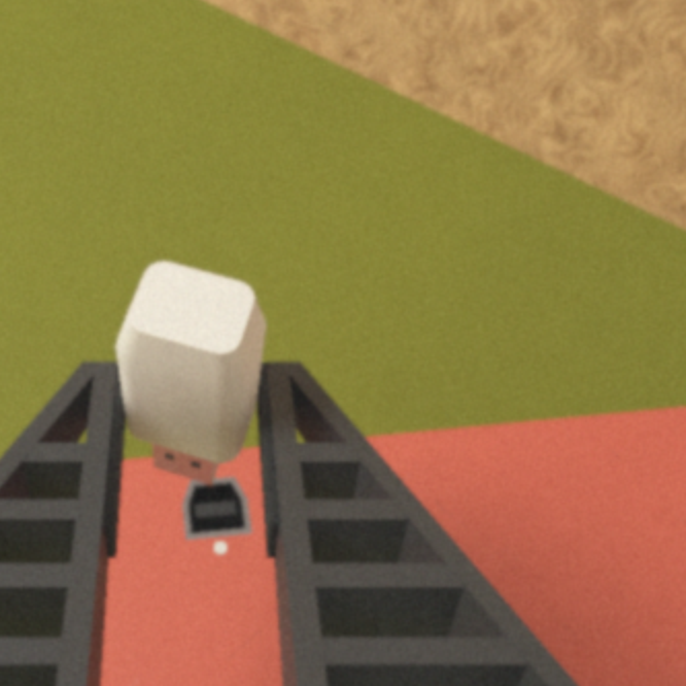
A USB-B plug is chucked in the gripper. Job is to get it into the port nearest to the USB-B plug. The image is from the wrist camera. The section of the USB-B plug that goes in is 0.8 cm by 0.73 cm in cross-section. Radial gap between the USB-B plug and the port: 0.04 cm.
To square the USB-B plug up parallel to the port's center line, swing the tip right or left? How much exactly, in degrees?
0°
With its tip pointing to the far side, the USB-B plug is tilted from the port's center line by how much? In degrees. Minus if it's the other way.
1
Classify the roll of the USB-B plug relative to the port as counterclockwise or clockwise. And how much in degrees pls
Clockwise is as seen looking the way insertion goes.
24° clockwise
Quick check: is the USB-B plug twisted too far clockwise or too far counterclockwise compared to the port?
clockwise
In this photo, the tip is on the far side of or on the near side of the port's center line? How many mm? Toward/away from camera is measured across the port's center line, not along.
3.9 mm to the near side
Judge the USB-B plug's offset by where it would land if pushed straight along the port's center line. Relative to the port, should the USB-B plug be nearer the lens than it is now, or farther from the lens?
Farther
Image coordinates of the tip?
[191, 452]
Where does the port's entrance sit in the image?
[215, 507]
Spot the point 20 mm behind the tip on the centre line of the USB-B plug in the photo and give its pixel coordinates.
[191, 384]
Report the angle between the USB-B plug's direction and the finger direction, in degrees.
72
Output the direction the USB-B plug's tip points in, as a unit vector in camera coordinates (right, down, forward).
[0.00, 0.50, 0.86]
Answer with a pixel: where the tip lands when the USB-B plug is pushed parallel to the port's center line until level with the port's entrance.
[192, 530]
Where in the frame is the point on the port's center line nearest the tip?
[219, 426]
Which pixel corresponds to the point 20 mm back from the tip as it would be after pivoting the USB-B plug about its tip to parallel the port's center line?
[190, 381]
